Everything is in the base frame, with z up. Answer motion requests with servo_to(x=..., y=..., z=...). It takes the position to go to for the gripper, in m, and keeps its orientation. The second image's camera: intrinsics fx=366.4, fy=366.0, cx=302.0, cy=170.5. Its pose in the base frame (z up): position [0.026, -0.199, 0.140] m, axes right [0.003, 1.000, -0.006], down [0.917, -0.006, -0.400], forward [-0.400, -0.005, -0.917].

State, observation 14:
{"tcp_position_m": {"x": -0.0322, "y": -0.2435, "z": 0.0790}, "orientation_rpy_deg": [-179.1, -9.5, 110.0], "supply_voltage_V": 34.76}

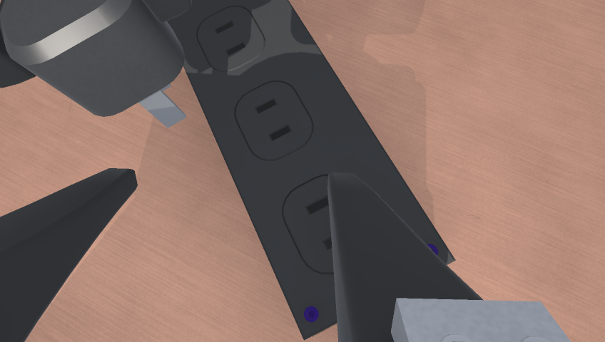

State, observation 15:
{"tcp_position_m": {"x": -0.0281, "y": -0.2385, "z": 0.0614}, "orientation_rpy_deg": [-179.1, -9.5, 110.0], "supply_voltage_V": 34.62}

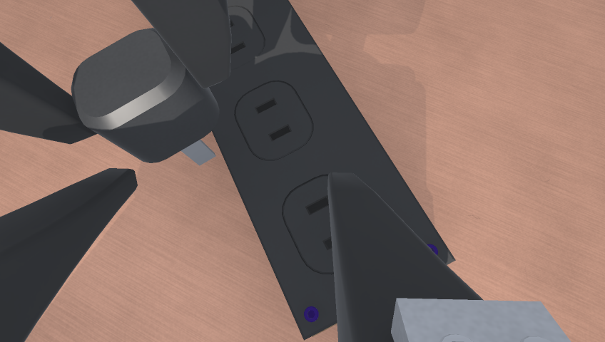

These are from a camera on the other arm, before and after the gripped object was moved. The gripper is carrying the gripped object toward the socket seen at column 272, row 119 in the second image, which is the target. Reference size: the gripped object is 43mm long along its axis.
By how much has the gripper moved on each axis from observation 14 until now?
{"x": 0.0041, "y": 0.0050, "z": -0.0176}
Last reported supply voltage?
34.62 V
